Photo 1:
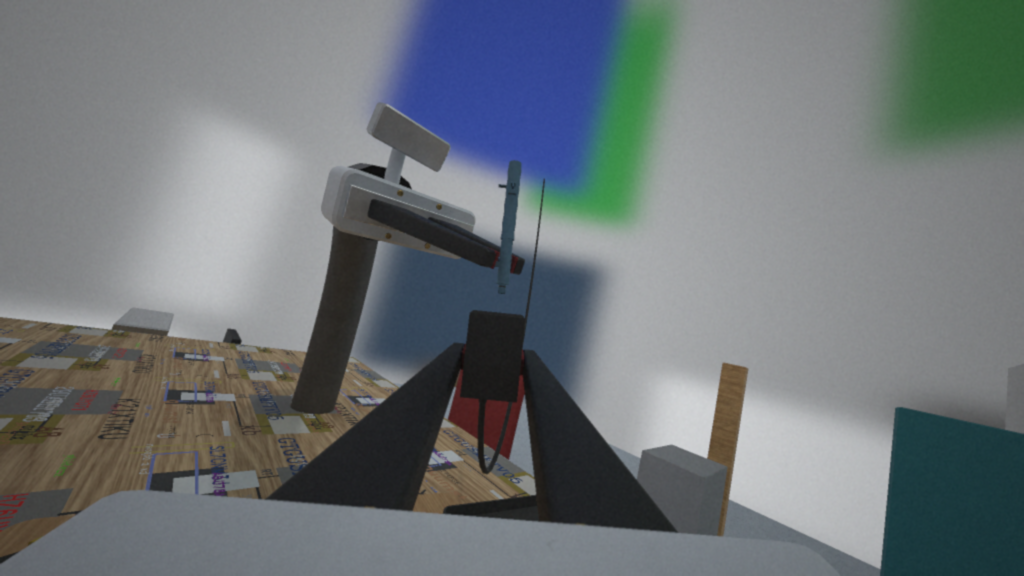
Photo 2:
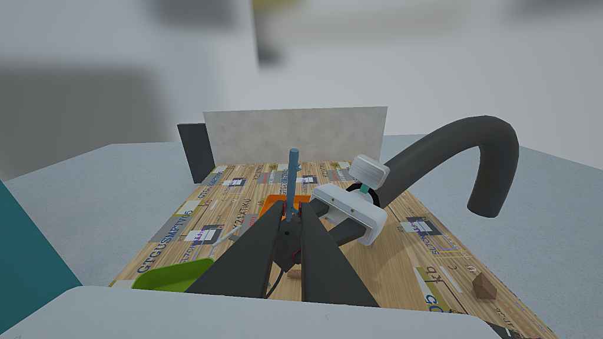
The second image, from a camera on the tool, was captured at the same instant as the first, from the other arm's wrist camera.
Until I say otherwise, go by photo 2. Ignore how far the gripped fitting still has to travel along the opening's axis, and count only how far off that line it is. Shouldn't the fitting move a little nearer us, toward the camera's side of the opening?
Yes
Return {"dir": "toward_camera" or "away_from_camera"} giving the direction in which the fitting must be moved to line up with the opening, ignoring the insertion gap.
{"dir": "toward_camera"}
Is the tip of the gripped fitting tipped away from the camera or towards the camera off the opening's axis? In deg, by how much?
0 degrees
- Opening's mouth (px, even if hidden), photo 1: (492, 312)
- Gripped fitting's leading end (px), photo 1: (501, 293)
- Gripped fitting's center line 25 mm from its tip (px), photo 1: (506, 248)
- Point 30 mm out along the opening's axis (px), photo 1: (497, 259)
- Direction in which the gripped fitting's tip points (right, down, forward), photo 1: [-0.10, 0.99, -0.10]
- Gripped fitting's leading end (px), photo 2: (288, 220)
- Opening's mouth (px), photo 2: (287, 233)
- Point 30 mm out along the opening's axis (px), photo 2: (289, 209)
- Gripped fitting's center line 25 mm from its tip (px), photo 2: (290, 199)
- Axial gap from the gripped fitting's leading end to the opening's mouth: 11 mm
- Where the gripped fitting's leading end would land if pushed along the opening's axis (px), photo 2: (287, 228)
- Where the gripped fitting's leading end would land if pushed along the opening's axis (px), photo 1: (499, 313)
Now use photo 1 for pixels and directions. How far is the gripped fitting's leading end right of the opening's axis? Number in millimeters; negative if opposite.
4
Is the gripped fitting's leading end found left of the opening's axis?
No
